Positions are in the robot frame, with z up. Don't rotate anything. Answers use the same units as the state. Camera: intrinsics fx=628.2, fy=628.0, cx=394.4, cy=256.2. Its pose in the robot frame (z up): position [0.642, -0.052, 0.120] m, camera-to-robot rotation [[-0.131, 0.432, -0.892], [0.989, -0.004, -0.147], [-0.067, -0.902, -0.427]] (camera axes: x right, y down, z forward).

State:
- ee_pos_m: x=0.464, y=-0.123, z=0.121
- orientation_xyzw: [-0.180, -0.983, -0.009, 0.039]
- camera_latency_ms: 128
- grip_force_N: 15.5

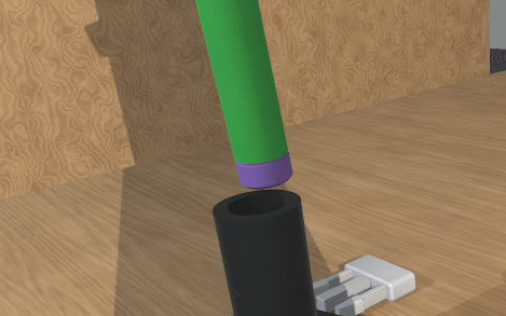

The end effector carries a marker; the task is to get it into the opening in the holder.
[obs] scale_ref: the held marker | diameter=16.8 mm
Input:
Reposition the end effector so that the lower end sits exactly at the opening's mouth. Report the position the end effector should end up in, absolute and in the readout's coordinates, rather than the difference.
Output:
x=0.479, y=-0.121, z=0.119
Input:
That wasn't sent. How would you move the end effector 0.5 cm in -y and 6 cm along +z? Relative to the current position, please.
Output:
x=0.000, y=-0.005, z=0.060
